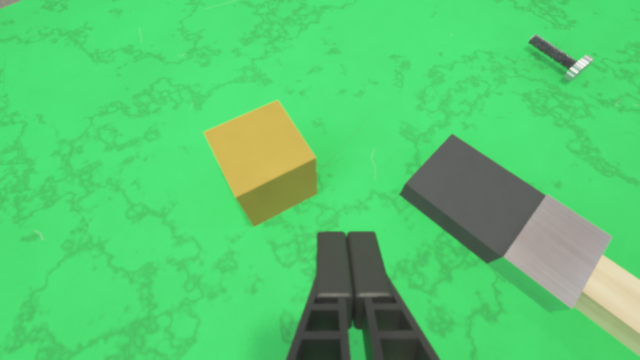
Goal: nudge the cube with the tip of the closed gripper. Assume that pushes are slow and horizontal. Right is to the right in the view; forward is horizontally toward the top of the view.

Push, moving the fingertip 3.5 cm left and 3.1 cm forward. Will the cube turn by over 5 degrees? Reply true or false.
true

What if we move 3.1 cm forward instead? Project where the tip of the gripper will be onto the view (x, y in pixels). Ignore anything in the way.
(342, 165)

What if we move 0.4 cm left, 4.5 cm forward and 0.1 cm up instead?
(331, 134)

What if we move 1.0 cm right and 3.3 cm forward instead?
(369, 161)

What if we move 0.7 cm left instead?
(325, 246)

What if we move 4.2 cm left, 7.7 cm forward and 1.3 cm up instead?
(238, 53)
